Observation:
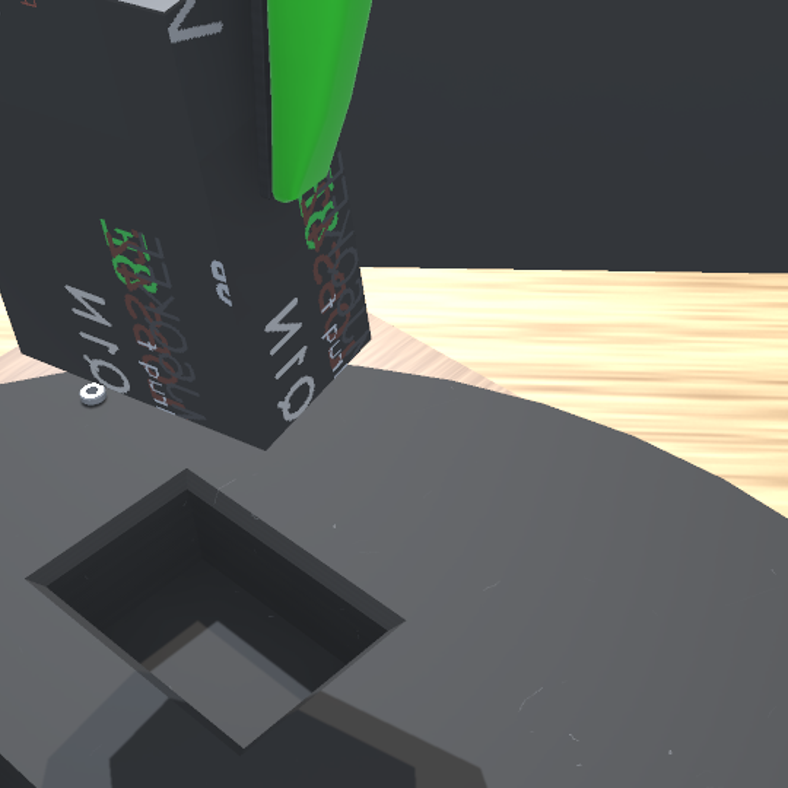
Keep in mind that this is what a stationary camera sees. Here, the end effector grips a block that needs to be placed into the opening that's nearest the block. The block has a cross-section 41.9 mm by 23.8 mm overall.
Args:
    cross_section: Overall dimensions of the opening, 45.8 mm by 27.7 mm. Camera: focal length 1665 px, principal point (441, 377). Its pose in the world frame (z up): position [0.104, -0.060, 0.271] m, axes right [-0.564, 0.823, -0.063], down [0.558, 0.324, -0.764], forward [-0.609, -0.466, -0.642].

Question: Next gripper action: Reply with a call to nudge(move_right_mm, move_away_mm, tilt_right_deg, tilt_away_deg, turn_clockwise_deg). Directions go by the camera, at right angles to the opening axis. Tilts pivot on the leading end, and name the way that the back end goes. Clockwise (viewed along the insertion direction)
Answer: nudge(-5.1, -6.5, 2, 1, 11)
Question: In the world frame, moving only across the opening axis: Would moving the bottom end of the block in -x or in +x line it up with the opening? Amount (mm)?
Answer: +x, 8 mm
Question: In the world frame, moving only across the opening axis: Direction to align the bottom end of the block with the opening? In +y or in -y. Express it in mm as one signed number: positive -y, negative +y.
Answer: -2
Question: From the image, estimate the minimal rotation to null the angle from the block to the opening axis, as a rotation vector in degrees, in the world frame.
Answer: [0, -3, 0]
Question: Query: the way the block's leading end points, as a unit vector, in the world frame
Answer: [-0.04, 0.01, -1.00]
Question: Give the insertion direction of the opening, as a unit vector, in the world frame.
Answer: [0.00, 0.00, -1.00]
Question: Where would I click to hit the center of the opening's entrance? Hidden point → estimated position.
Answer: (211, 599)
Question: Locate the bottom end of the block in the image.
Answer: (194, 347)
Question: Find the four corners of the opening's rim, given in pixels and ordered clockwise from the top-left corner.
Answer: (42, 577), (184, 480), (386, 621), (241, 739)
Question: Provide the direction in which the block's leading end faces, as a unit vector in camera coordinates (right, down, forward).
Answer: [0.09, 0.74, 0.66]
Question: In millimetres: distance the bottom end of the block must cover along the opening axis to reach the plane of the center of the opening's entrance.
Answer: 41 mm
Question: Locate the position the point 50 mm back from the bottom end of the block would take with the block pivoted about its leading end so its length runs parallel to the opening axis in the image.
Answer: (126, 11)
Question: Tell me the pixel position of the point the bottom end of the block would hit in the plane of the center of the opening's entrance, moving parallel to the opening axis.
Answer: (238, 560)
